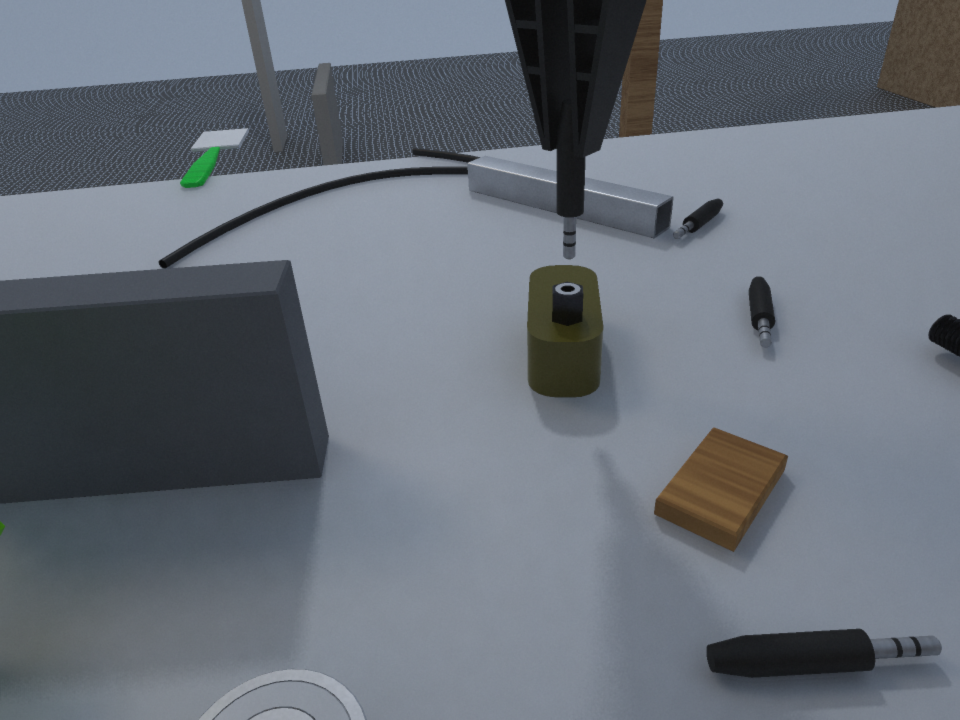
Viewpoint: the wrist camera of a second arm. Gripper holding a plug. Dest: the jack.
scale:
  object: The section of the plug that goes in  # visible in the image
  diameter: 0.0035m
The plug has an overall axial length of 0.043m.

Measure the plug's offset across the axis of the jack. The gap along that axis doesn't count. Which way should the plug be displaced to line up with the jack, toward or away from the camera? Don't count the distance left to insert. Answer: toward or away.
away

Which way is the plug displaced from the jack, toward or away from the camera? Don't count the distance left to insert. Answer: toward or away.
toward

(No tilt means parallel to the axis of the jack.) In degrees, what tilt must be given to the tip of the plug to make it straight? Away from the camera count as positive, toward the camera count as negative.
-3°

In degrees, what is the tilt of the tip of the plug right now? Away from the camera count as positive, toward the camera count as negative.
+3°
